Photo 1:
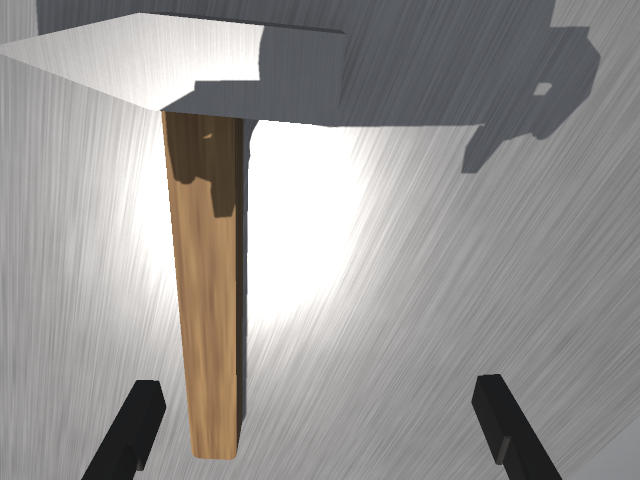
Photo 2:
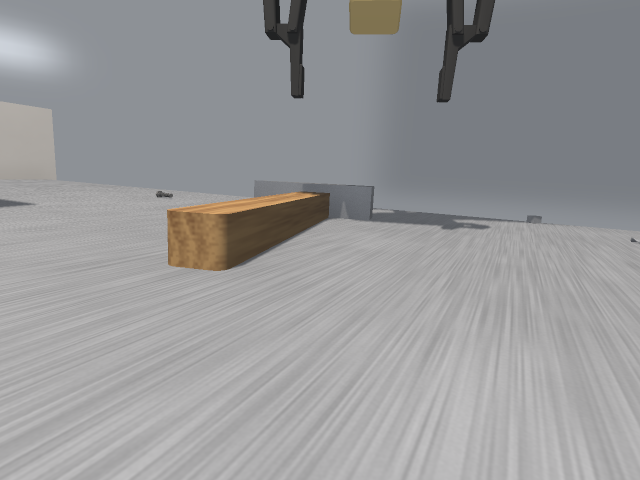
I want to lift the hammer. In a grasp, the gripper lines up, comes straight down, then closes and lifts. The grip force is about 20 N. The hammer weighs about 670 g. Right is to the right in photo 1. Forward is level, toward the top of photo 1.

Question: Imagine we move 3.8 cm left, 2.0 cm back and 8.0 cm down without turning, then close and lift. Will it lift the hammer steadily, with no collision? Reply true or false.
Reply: false

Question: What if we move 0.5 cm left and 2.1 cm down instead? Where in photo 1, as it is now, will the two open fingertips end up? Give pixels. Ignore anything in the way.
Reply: (169, 342) and (438, 338)

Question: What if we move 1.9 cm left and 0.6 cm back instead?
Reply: (104, 407) and (408, 402)

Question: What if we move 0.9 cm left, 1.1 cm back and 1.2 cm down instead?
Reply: (154, 386) and (429, 382)

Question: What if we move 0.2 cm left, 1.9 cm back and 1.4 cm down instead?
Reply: (181, 397) and (445, 393)
